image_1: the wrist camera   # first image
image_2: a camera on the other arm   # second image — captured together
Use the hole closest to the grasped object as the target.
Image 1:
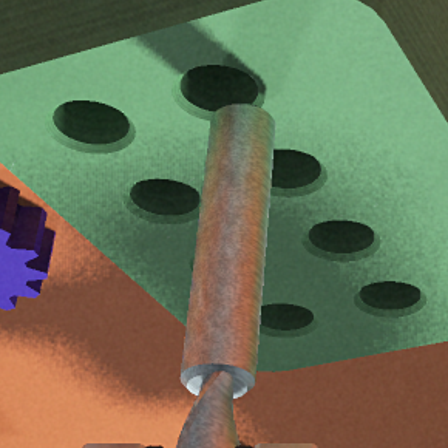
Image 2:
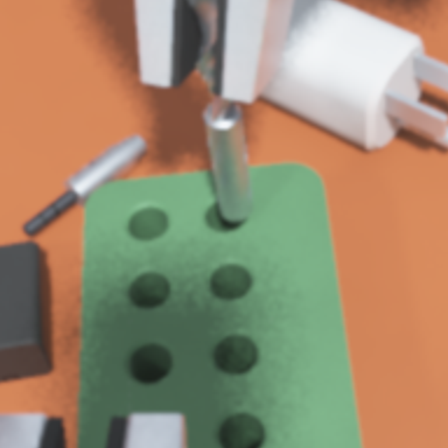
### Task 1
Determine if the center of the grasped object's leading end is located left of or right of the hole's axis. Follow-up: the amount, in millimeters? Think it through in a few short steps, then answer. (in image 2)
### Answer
Leading end at [236, 209], hole at [225, 212]
Gap along the axis ≈ 2.7 mm
Pushed straight in, it lands at [238, 217]
Its miss has a component of 11.8 px right
Scale that way ≈ 5.27 px/mm
Offset = 11.8 / 5.27 = 2.2 mm
Answer: right, 2.2 mm
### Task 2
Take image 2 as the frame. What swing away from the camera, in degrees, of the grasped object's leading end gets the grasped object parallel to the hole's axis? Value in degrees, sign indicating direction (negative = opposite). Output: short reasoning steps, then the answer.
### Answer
If it were straight, the grasped object would be seen about 36° from end-on
It's seen about 36° from end-on
Its rear end leans 36 - 36 = 0°
Answer: 0
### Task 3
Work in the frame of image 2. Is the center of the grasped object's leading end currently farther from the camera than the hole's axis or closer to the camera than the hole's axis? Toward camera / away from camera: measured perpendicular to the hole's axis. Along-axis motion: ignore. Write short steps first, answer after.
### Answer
Image 2: leading end at [236, 209], hole at [225, 212]
Image 1: leading end at [243, 118], hole at [218, 94]
Let g be the gap along the axis, d the offset away from image 2's camera, and s the offset to the right in image 2
s ≈ 2.2 mm
In image 2 it looks 0.4 mm out along the axis: 0.59 g + 0.81 d - 0.01 s = 0.4
In image 1 it looks 2.1 mm out along the axis: 0.79 g - 0.5 d - 0.36 s = 2.1
Solving: g = 2.7 mm, d = -1.5 mm
Answer: closer
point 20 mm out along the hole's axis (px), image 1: [198, 270]
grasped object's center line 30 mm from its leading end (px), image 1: [215, 404]
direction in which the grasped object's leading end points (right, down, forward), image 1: [0.00, -0.79, 0.61]
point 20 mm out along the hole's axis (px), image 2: [214, 147]
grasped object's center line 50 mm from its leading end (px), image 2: [208, 19]
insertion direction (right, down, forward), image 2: [0.06, 0.64, 0.76]
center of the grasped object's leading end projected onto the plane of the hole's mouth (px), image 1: [245, 96]
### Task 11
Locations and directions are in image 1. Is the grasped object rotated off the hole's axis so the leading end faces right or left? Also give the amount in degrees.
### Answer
0°
